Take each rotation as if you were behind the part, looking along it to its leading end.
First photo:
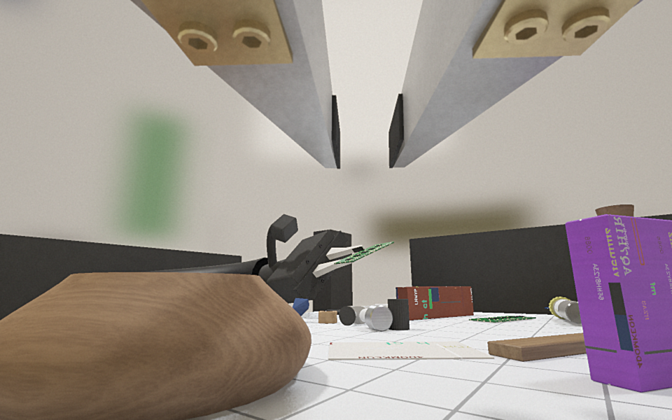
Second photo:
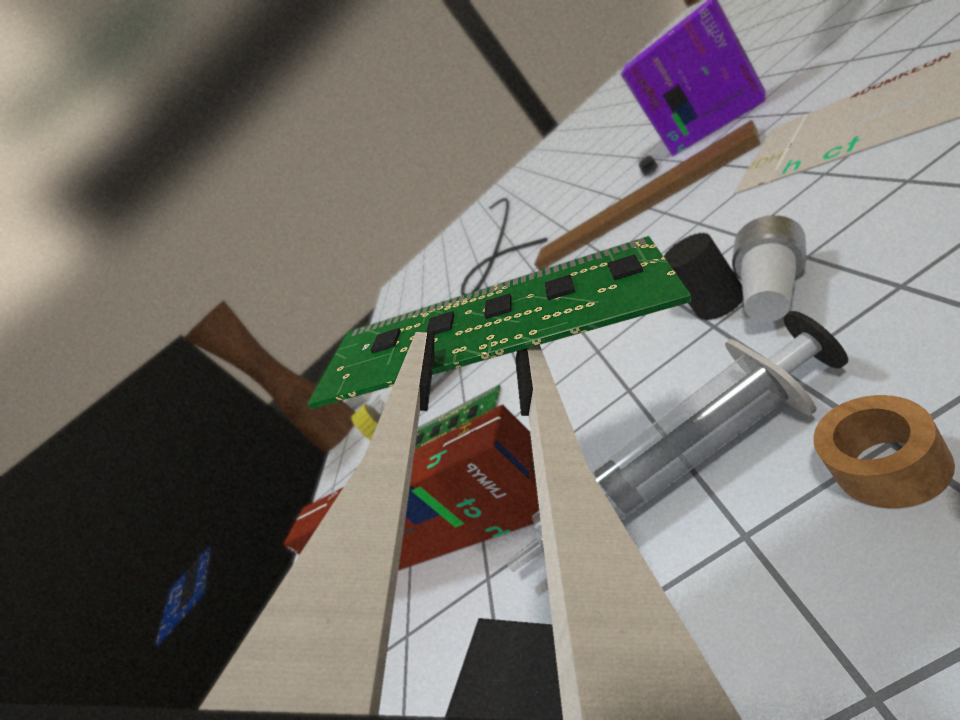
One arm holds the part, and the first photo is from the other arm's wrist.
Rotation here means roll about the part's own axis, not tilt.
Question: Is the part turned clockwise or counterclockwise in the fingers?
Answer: Counterclockwise

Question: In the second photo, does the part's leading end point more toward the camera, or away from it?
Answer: Away
